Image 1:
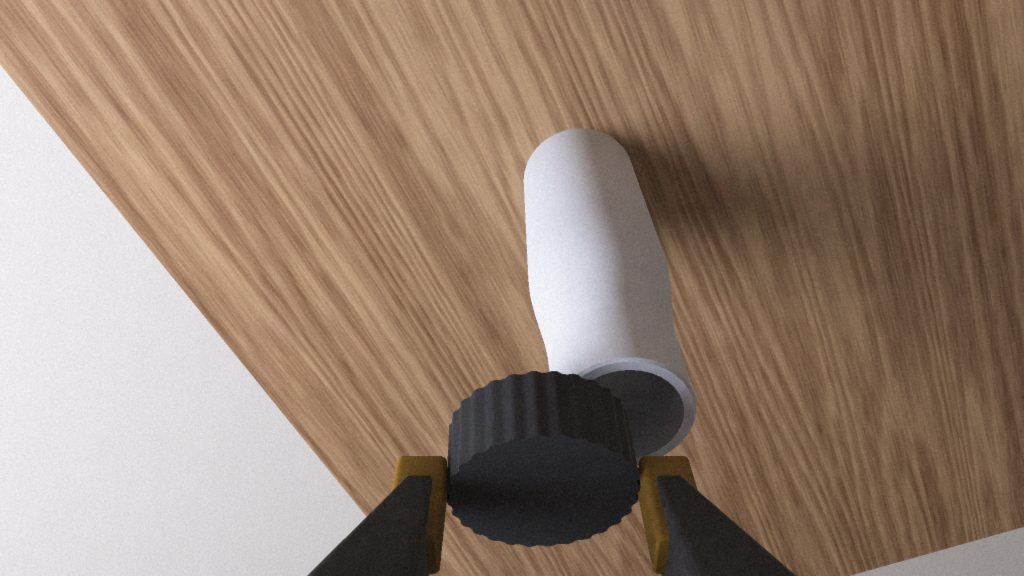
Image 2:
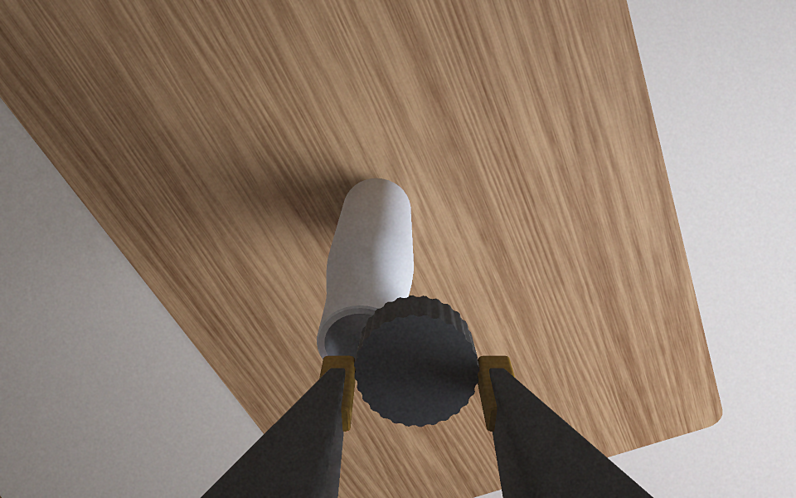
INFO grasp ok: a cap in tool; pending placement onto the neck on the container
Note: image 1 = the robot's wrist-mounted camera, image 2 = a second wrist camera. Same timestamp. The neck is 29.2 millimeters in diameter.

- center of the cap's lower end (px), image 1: (539, 431)
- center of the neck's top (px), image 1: (625, 416)
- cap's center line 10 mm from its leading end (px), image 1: (542, 473)
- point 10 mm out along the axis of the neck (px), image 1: (631, 451)
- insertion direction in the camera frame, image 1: [-0.01, -0.52, 0.85]
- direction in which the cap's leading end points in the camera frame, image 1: [-0.03, -0.66, 0.75]
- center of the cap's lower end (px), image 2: (416, 348)
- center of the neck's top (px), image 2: (361, 344)
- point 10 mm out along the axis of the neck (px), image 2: (359, 364)
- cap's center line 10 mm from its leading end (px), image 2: (416, 364)
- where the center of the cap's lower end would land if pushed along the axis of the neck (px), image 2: (415, 342)
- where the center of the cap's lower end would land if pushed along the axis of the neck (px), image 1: (538, 421)
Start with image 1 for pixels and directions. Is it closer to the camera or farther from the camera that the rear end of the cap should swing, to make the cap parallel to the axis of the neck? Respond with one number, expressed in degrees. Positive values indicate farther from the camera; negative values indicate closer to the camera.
-10
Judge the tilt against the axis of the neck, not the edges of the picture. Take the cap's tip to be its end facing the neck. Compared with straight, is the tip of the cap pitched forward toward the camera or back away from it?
The tip is pitched forward toward the camera.
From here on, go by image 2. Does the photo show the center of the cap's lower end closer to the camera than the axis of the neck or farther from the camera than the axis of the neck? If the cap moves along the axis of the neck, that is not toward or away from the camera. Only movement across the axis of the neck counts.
closer
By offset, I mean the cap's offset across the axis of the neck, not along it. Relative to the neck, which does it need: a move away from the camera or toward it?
away
